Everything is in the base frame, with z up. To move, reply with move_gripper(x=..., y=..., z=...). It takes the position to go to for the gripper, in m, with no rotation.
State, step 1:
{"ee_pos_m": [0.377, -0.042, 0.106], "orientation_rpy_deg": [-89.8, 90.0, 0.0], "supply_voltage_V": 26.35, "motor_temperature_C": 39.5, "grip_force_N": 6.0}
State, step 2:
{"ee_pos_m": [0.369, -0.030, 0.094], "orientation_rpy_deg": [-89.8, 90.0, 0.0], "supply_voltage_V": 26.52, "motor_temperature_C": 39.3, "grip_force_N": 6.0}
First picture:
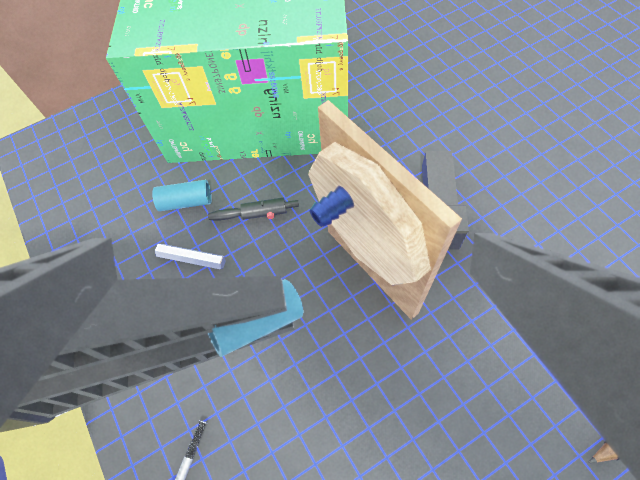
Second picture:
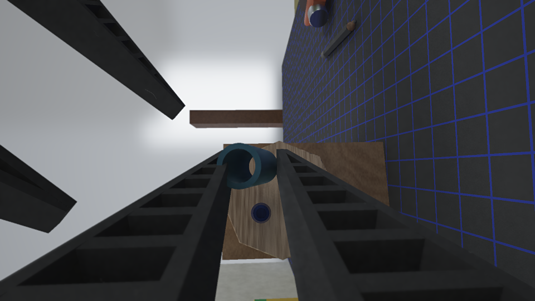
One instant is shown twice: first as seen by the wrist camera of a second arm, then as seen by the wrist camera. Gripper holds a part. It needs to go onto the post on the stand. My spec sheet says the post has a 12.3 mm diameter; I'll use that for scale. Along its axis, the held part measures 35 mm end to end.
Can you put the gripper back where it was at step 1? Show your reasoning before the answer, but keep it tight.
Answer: Now at [0.369, -0.030, 0.094]
Move by [0.008, -0.012, 0.012]
x: 0.369 + 0.008 = 0.377
y: -0.030 - 0.012 = -0.042
z: 0.094 + 0.012 = 0.106
Final answer: move_gripper(x=0.377, y=-0.042, z=0.106)
